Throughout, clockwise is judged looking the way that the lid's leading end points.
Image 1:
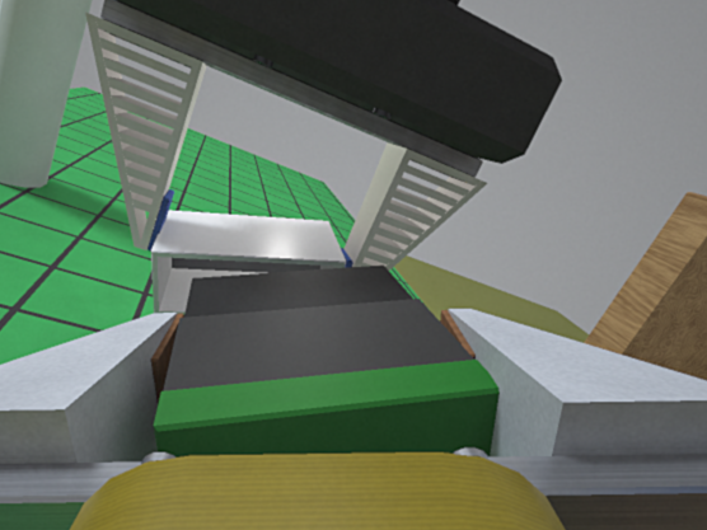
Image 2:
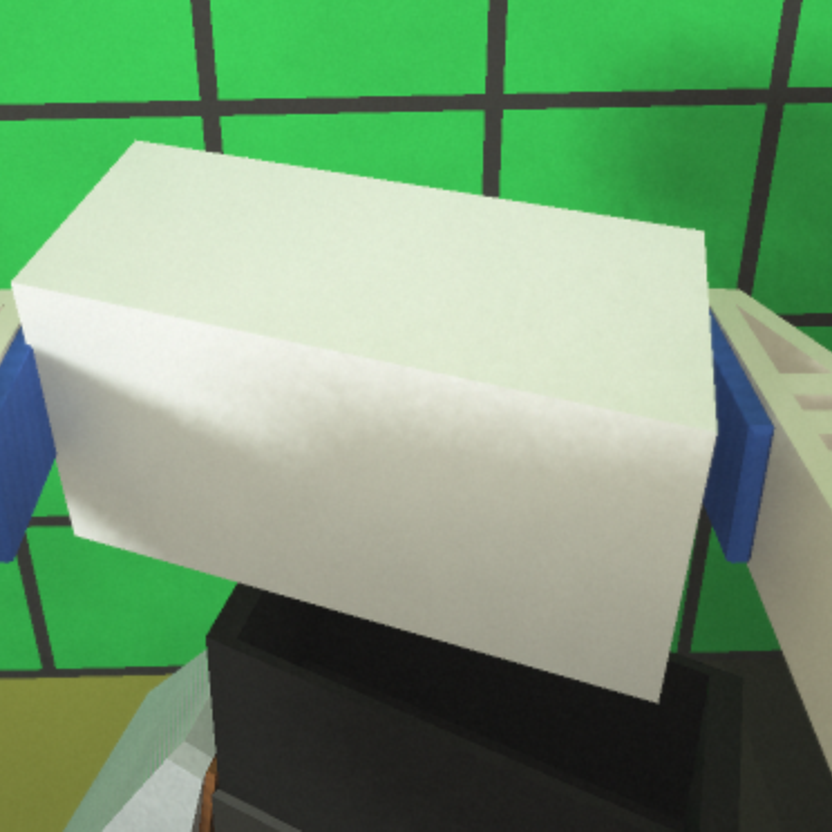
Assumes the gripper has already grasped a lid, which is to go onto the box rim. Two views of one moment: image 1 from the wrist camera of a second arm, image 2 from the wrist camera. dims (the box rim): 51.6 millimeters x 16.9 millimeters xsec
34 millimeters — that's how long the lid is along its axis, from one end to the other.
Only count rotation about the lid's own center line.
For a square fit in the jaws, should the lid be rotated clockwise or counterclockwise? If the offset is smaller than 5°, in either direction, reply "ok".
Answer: Counterclockwise

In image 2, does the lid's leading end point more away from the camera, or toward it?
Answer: Away
